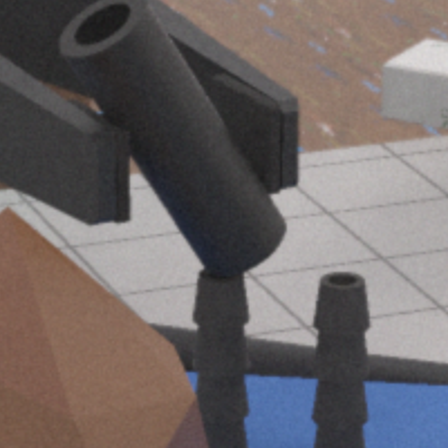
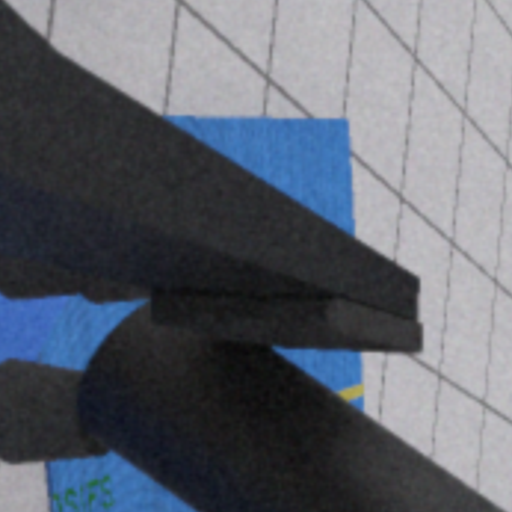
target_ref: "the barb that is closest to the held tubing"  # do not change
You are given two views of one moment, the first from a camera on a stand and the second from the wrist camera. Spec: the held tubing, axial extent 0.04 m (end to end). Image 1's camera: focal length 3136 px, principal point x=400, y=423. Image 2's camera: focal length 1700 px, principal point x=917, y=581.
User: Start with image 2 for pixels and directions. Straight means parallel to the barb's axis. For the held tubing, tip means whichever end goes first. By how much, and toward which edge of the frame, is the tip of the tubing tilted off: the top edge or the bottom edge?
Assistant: 31.1° toward the top edge
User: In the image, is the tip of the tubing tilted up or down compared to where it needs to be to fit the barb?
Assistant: up
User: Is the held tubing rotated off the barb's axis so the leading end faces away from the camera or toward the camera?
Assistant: away
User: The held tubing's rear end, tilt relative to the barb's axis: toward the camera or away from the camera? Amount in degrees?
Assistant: toward, 4.1°
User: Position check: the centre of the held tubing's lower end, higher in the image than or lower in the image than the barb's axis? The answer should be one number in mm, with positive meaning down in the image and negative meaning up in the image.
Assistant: -4.0
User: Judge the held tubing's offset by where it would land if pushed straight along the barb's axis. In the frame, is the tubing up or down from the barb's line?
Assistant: It's up from the line in the frame.
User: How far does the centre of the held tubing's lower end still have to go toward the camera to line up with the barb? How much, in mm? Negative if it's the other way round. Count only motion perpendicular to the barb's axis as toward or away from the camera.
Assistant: 0.0
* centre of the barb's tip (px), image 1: x=221, y=273
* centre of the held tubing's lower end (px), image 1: x=245, y=245
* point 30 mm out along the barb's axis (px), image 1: x=221, y=66
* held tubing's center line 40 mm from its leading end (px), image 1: x=103, y=26
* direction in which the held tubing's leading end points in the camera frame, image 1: [0.43, 0.69, 0.58]
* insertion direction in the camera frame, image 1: [-0.02, 0.91, 0.41]
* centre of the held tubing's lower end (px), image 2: x=142, y=363
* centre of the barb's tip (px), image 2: x=99, y=415
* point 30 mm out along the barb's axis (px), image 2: x=486, y=434
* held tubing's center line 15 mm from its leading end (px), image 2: x=300, y=475
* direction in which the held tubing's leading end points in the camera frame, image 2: [-0.82, -0.56, 0.09]
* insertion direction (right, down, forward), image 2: [-1.00, -0.05, 0.08]
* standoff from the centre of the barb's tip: 3.4 mm
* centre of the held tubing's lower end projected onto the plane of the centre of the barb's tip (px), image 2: x=99, y=361
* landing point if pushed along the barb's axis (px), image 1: x=245, y=268
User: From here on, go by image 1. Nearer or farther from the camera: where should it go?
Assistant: nearer
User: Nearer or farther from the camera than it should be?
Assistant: farther
